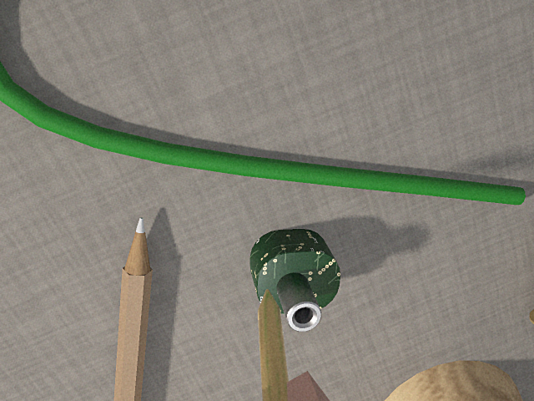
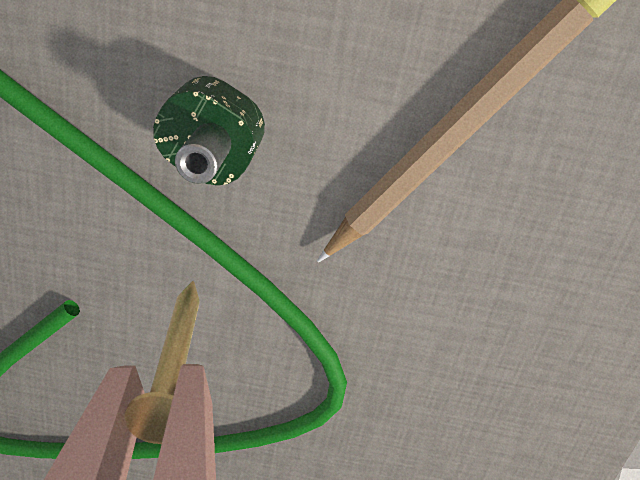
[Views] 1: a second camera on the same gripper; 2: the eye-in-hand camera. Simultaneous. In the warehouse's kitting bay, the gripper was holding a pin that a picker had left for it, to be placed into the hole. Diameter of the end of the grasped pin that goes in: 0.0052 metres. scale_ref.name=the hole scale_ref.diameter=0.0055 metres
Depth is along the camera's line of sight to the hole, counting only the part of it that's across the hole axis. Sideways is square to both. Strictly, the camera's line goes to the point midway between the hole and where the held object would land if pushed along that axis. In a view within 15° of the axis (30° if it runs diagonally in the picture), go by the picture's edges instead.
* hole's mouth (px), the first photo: (304, 317)
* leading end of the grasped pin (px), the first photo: (267, 290)
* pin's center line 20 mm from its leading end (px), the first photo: (272, 350)
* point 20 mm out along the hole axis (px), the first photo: (323, 365)
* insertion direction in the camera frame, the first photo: [-0.17, -0.39, 0.91]
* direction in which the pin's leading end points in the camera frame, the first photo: [-0.05, -0.46, 0.89]
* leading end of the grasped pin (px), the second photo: (192, 282)
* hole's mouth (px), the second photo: (195, 164)
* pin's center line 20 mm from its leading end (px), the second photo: (179, 334)
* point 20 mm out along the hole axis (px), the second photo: (169, 200)
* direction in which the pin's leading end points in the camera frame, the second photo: [-0.04, -0.49, 0.87]
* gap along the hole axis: 15 mm
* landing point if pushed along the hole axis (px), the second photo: (208, 251)
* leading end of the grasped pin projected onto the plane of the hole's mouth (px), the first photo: (257, 259)

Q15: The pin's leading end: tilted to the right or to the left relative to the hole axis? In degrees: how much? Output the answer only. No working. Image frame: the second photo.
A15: 7° left

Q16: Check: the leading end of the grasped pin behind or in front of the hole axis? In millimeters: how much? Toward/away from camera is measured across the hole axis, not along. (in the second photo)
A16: 20 mm behind

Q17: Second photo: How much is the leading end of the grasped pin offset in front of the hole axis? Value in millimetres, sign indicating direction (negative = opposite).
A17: -20

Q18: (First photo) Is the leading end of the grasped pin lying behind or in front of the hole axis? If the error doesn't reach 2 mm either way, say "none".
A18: in front

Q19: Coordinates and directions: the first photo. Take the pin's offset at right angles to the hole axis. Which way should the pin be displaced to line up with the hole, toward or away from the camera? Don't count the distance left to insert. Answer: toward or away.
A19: away
